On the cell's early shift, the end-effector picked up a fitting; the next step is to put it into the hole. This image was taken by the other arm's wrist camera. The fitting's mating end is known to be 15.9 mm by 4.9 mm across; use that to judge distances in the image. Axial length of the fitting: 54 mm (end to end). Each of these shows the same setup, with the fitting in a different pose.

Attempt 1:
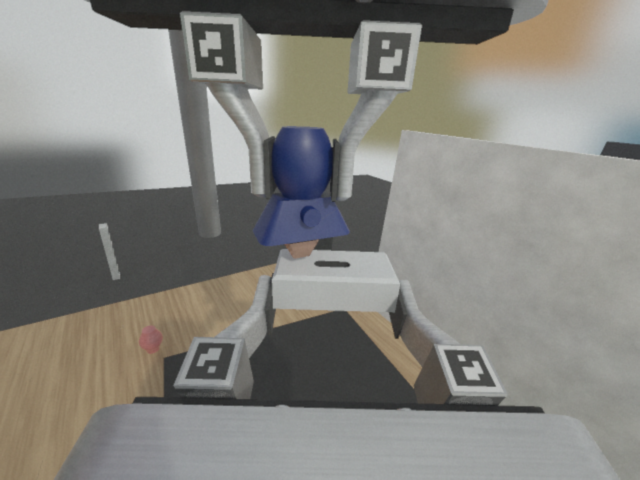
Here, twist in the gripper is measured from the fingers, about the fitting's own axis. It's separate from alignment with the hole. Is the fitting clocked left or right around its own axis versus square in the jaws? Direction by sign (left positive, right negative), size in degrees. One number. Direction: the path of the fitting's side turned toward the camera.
-23.7

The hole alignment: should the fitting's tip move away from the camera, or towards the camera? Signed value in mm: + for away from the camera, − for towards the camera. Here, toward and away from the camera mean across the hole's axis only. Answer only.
0.3

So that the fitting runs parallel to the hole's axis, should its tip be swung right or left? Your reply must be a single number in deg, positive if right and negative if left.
0.0

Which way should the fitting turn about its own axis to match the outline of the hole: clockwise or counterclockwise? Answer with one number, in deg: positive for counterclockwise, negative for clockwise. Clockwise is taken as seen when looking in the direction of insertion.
-23.7

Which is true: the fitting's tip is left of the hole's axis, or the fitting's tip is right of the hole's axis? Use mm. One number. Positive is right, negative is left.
-14.2

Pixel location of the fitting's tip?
(301, 256)

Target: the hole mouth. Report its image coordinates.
(332, 264)

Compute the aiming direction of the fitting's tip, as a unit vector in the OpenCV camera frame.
[-0.04, 0.91, 0.42]

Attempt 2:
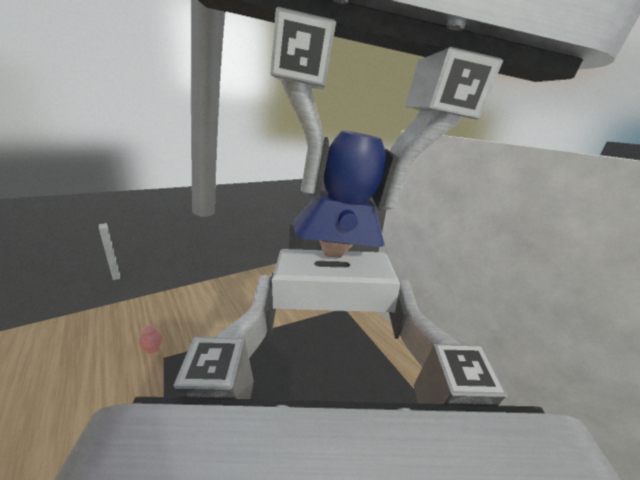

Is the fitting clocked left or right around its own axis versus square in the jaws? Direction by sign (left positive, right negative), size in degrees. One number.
-7.0

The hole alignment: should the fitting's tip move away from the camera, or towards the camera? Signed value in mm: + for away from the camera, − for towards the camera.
-3.3

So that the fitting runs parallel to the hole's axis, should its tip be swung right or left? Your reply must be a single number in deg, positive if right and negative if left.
8.3

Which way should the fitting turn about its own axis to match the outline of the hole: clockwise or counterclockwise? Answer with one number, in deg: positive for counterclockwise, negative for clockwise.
-7.0

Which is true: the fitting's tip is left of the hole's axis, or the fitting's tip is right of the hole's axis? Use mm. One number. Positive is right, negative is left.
0.1

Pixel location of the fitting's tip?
(333, 255)

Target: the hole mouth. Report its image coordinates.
(332, 264)

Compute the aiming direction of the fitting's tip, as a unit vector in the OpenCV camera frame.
[-0.18, 0.88, 0.44]

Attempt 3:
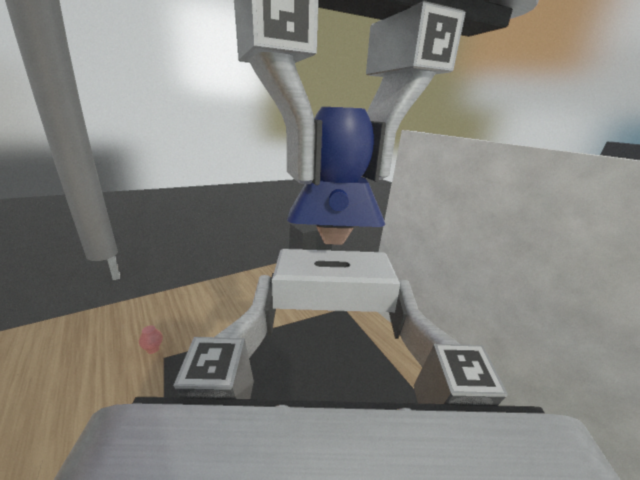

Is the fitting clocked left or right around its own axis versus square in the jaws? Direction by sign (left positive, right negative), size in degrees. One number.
22.8

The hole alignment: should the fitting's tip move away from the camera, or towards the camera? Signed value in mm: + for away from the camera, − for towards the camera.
0.3

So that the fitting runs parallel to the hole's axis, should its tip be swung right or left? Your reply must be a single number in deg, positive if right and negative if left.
0.1

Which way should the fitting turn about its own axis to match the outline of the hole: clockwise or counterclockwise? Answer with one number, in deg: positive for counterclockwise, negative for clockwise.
0.0

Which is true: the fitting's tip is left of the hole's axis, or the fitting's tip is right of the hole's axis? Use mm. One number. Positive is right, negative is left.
0.0

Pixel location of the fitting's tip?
(333, 243)

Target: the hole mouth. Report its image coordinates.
(332, 264)

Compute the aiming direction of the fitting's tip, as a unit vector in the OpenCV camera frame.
[-0.04, 0.91, 0.42]

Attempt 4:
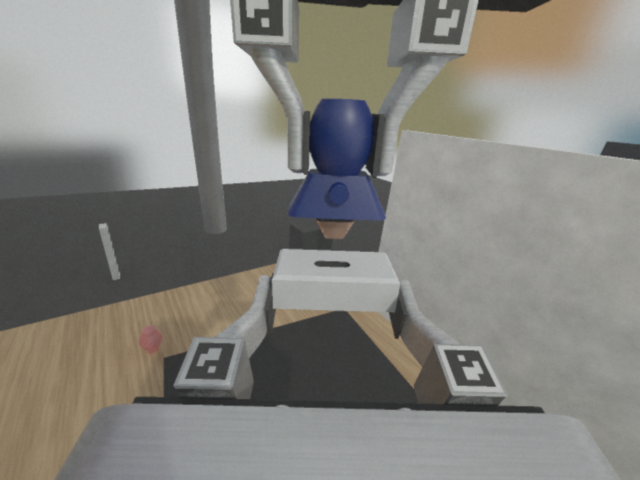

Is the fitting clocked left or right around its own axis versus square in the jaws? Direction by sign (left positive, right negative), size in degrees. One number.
0.0

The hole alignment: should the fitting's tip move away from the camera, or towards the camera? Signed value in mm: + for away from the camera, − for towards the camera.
0.0

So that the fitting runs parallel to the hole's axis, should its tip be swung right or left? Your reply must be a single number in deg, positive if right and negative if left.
0.0

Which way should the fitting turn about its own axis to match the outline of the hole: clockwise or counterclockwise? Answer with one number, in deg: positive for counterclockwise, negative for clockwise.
0.0

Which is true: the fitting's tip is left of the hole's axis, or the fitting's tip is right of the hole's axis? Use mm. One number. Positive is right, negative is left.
0.0

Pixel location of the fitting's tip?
(334, 237)

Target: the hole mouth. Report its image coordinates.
(332, 264)

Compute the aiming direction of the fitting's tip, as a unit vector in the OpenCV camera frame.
[-0.04, 0.91, 0.42]

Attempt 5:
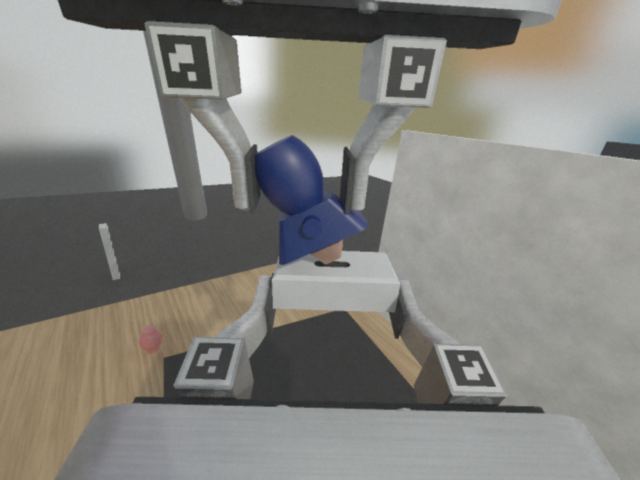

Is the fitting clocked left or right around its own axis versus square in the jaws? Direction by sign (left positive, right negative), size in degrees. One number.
-0.2

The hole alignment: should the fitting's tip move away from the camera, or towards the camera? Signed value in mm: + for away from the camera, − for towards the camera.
2.5

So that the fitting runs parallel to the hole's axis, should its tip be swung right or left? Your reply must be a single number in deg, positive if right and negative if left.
-26.8

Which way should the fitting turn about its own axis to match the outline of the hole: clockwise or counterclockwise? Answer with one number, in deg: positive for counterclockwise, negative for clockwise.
-3.3

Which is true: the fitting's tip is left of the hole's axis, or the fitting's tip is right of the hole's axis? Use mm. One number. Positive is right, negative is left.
0.1

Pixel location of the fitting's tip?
(332, 259)

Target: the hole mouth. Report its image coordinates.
(332, 264)

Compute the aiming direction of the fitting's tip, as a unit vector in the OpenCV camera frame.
[0.42, 0.81, 0.42]

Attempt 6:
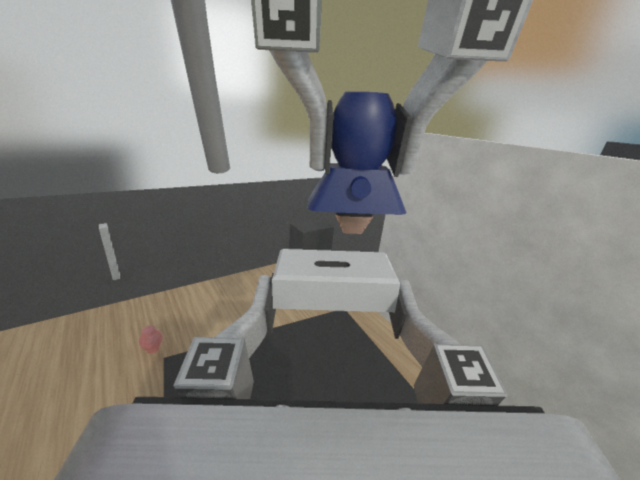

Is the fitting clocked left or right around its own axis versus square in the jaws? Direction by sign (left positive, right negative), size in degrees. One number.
0.0

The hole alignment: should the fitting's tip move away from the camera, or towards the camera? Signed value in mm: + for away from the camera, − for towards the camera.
-1.4

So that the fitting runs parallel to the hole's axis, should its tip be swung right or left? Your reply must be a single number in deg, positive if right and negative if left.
0.2

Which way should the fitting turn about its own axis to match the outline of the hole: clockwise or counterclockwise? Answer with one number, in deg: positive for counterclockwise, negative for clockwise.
0.0

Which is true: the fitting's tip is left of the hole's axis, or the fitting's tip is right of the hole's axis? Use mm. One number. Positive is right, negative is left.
7.8

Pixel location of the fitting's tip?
(352, 232)

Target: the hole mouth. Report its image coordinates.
(332, 264)

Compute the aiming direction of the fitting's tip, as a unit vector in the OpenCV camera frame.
[-0.04, 0.91, 0.42]

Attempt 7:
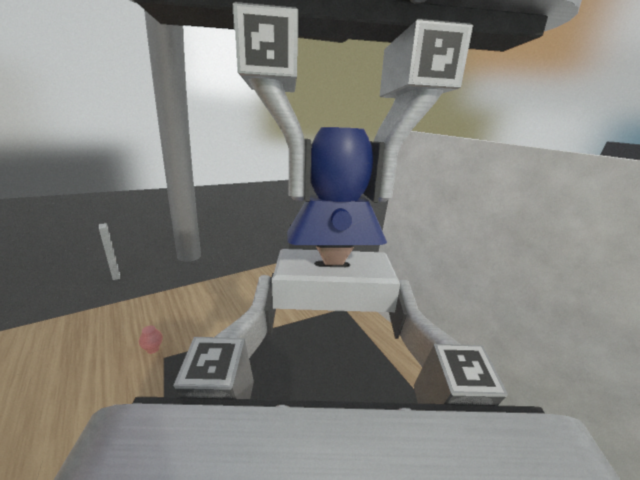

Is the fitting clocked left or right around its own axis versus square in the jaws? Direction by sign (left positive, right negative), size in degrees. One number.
0.0

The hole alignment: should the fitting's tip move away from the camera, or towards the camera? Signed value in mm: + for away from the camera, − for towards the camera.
6.8

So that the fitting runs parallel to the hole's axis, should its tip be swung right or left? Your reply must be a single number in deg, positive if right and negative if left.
-0.4

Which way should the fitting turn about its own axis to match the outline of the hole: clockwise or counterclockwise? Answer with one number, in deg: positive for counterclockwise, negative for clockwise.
-5.7

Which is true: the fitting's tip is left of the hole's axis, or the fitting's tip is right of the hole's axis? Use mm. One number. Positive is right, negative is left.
0.8

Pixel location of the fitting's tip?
(334, 263)

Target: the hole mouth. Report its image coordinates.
(332, 264)

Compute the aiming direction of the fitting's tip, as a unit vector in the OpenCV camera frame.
[-0.04, 0.94, 0.35]
